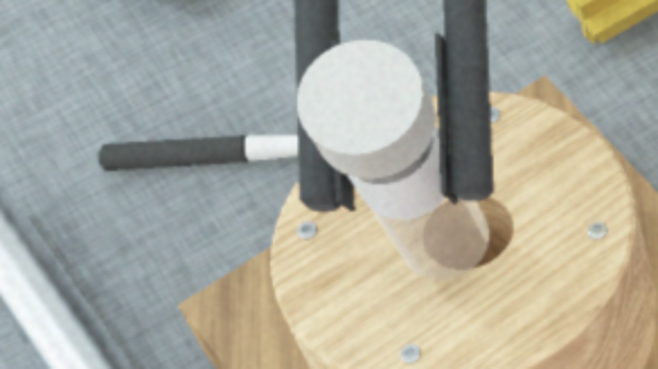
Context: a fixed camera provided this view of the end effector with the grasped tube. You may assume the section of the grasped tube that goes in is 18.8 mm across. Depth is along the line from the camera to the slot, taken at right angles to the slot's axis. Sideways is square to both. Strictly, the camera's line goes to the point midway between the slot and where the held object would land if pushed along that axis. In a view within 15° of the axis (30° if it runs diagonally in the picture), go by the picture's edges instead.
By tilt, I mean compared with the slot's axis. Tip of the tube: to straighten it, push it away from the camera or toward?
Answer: Toward
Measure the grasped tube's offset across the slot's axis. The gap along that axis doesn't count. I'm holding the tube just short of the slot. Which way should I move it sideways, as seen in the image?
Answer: Right.
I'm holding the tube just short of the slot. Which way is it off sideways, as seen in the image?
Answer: Left.
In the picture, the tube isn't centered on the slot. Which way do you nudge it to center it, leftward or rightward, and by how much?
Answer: Rightward, 5.1 mm
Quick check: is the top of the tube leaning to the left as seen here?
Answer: Yes.
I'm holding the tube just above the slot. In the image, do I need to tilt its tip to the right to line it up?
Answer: No
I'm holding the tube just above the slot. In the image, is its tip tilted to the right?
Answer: Yes
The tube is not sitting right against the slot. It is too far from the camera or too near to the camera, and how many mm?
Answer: Too near to the camera, by 6.5 mm.
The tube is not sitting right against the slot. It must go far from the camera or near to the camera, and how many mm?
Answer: Far from the camera, by 6.5 mm.
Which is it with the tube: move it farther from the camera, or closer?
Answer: Move it farther from the camera, 6.5 mm.
